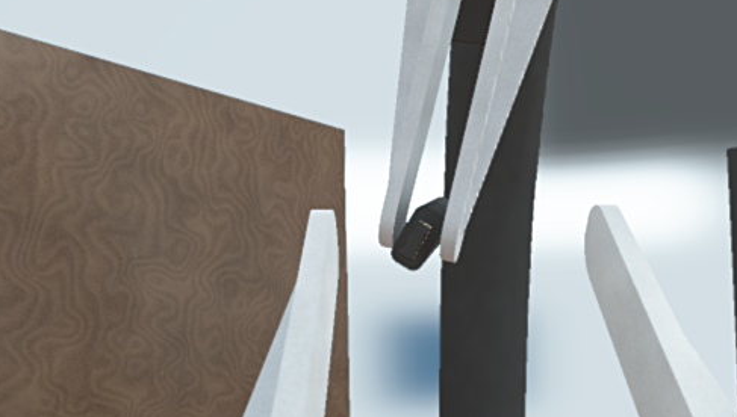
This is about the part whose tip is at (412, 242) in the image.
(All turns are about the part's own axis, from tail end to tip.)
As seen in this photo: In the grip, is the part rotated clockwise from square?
Yes
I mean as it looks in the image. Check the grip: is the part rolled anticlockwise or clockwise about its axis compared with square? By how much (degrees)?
20 deg clockwise
